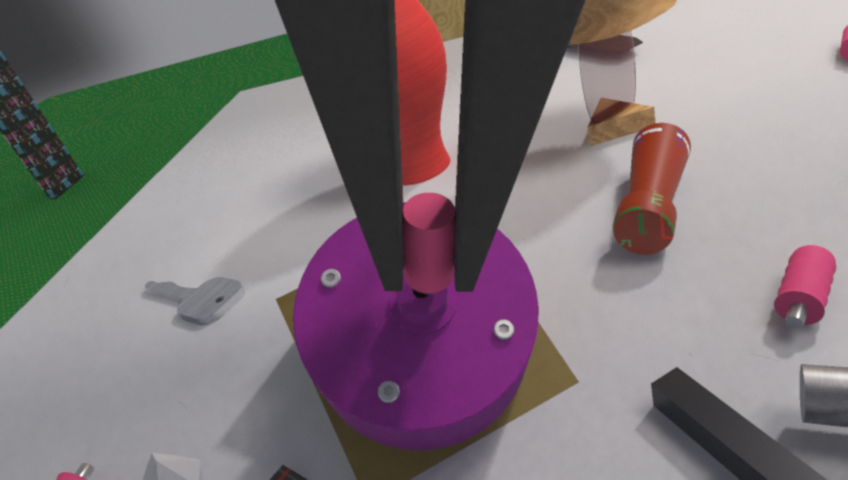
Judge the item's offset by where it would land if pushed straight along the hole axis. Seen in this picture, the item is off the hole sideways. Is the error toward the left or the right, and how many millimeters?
Toward the right, 2 mm

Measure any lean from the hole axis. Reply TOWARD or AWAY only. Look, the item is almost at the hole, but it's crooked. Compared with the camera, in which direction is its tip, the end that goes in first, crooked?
TOWARD

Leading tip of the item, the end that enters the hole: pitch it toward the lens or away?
Away

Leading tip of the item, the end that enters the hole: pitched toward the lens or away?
Toward the lens

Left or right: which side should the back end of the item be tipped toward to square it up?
Left

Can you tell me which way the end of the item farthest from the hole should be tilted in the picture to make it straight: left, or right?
Left

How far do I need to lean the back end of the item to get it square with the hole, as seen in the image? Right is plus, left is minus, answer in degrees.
-3.6°
